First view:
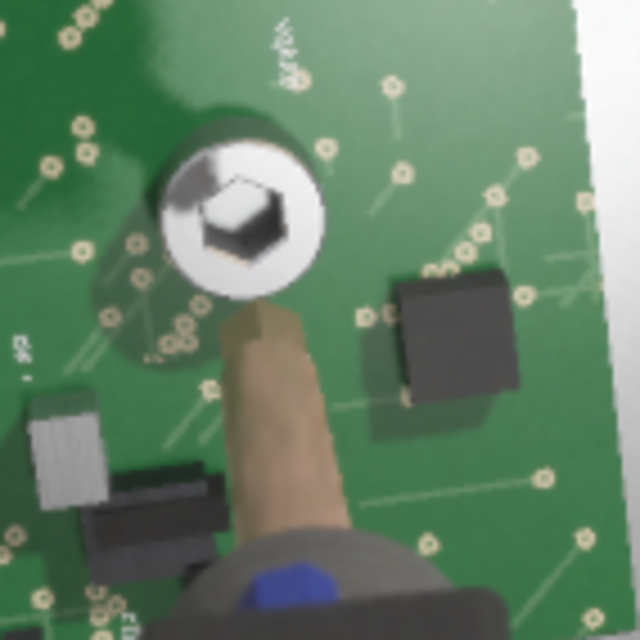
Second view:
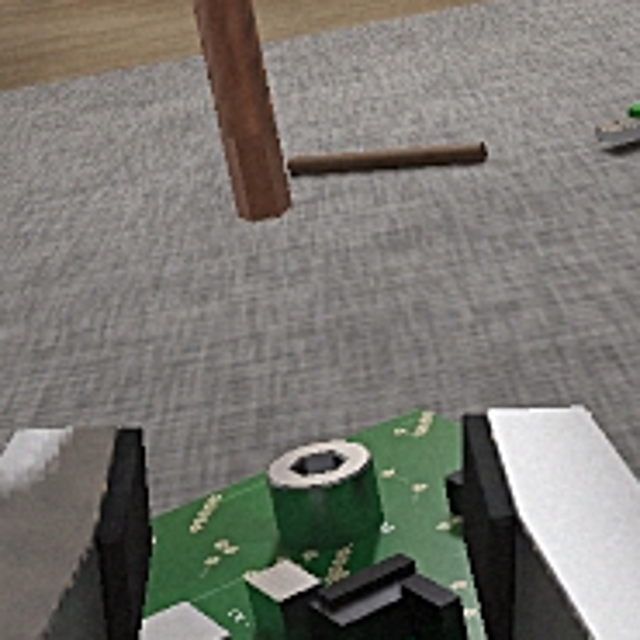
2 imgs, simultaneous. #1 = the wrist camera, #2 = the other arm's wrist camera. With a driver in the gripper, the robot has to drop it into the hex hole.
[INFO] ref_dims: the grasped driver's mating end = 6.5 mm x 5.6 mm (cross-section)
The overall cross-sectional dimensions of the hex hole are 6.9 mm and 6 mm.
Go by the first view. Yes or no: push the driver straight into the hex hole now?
Yes. It's lined up and straight, so push it straight in.
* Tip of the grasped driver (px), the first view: (261, 340)
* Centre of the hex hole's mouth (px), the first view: (243, 222)
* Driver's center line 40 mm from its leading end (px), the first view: (296, 551)
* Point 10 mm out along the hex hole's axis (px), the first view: (249, 255)
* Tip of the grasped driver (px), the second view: (266, 215)
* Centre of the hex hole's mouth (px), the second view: (318, 463)
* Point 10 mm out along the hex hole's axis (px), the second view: (302, 388)
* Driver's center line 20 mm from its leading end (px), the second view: (230, 40)
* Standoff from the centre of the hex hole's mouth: 31.7 mm
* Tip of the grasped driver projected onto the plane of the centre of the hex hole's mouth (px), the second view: (317, 463)
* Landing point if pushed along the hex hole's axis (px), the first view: (242, 222)

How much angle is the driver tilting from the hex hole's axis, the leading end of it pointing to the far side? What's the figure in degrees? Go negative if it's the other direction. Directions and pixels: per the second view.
0
